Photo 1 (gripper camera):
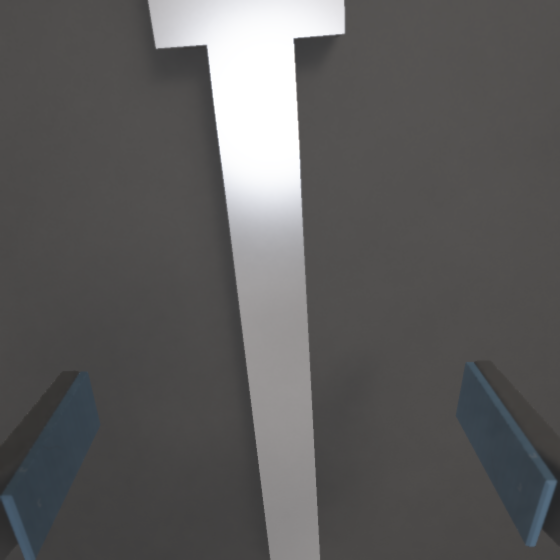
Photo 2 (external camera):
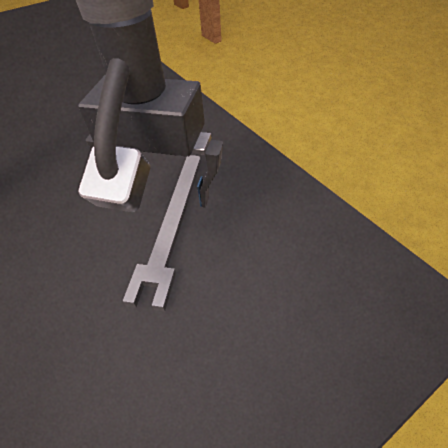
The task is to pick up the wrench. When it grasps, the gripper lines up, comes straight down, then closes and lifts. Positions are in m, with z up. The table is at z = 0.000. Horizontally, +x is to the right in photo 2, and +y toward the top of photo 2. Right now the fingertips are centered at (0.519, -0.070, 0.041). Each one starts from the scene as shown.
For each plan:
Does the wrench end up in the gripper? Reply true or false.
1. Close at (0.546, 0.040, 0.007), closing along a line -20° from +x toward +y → false
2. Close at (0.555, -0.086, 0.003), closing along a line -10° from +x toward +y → false
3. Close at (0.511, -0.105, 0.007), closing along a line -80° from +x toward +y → false
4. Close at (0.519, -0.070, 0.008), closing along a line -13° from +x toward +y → true
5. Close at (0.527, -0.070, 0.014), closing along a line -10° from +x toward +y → false
